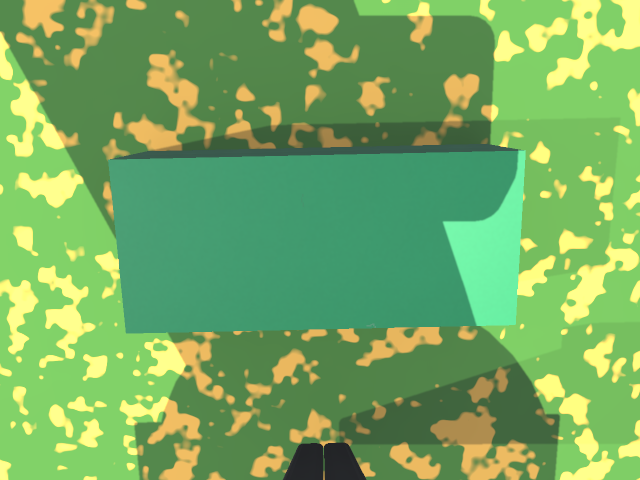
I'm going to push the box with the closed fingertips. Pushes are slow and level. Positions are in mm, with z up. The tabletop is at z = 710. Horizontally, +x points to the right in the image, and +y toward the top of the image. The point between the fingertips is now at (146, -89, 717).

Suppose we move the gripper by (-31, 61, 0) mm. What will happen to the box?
It slides, and turns clockwise by about 40° (seen from above).

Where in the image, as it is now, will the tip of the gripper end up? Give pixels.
(160, 168)

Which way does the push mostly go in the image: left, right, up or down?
up

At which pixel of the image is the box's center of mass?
(318, 232)

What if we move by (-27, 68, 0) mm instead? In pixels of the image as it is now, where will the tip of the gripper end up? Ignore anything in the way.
(179, 127)
